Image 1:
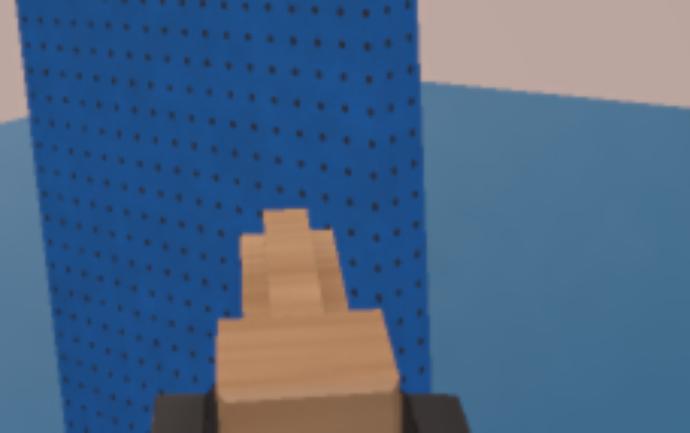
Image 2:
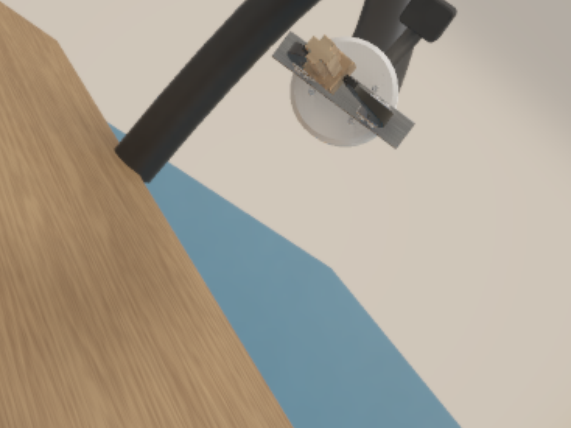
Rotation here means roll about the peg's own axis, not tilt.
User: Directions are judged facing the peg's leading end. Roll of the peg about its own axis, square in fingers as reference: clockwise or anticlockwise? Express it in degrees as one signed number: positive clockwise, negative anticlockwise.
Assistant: 4.2

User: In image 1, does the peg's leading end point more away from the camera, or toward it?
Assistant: Away
